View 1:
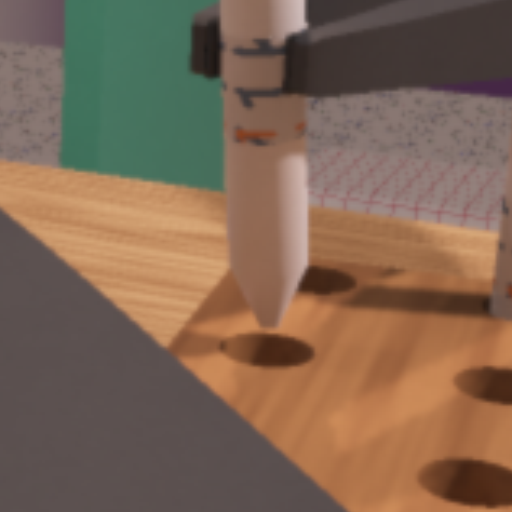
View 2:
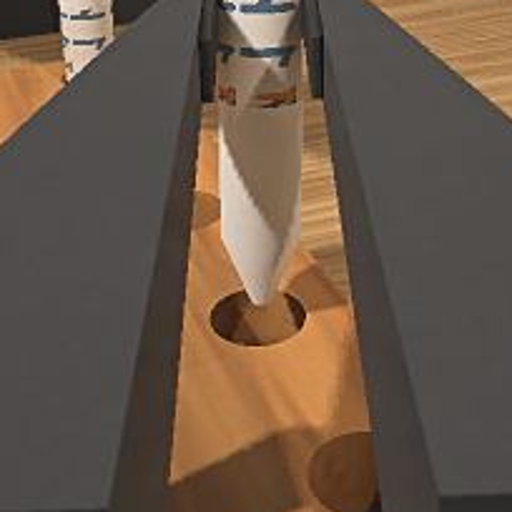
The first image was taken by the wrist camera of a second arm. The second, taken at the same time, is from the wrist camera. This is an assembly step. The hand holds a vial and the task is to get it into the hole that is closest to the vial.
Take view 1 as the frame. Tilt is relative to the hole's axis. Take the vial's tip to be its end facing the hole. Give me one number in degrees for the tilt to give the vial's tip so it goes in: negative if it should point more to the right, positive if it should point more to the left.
+5.0°

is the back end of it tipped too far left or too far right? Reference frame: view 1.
left

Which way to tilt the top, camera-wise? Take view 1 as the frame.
Away from the camera.

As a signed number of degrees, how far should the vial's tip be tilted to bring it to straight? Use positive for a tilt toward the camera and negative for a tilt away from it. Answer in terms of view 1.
+5.2°

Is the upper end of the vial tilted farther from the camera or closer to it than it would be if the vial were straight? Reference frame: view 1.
closer

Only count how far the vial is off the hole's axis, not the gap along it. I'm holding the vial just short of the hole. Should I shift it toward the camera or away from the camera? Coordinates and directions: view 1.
I should shift it toward the camera.

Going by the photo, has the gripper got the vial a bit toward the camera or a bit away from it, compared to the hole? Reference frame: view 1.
A bit away from the camera, 1 mm.

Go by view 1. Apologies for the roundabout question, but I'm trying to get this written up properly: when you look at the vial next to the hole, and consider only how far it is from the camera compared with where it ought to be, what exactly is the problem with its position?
It's too far from the camera
